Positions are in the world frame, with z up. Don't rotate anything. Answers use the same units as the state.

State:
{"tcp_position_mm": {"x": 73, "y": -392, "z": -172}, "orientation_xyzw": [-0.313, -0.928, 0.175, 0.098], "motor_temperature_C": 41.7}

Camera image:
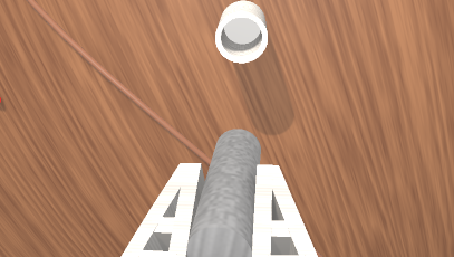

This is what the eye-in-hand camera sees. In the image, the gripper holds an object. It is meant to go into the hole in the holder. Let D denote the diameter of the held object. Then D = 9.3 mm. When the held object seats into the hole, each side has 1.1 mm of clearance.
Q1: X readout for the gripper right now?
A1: 73
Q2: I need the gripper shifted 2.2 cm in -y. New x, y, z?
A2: {"x": 73, "y": -414, "z": -172}
